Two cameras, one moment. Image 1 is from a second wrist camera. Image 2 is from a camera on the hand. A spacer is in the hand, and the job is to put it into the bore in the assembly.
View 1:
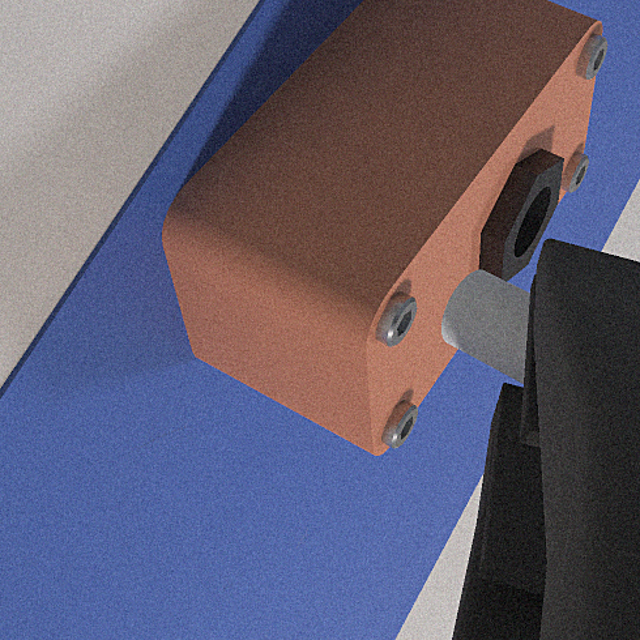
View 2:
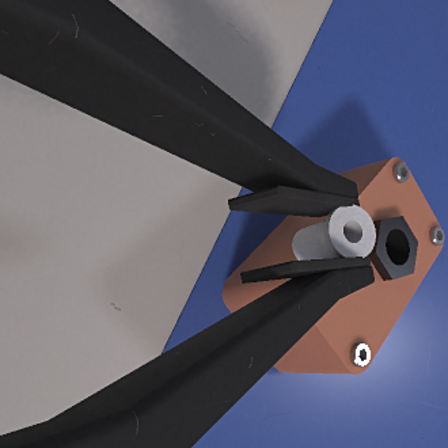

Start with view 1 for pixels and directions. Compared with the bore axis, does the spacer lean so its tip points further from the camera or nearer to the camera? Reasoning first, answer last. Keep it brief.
If it were straight, the spacer would be seen about 75° from end-on
It's seen about 63° from end-on
Its tail end leans 75 - 63 = 12° nearer to the camera, so its tip points further from the camera
=> Further
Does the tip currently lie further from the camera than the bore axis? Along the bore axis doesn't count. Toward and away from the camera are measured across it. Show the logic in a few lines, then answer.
View 1: tip at (466, 306), bore at (532, 222)
View 2: tip at (308, 246), bore at (398, 247)
Let g be the gap along the axis, d the offset away from view 1's camera, and s the offset downward in view 1
s ≈ 13.2 mm
In view 1 it looks -2.8 mm out along the axis: 0.97 g + 0.24 d - 0.01 s = -2.8
In view 2 it looks -21.1 mm out along the axis: 0.78 g + 0.58 d - 0.24 s = -21.1
Solving: g = 7.3 mm, d = -40.8 mm
=> No
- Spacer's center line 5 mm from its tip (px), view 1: (502, 325)
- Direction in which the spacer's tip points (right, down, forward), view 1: [-0.79, -0.37, 0.48]
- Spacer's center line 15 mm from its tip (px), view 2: (343, 234)
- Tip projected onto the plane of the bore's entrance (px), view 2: (288, 250)
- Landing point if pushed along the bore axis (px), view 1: (409, 278)
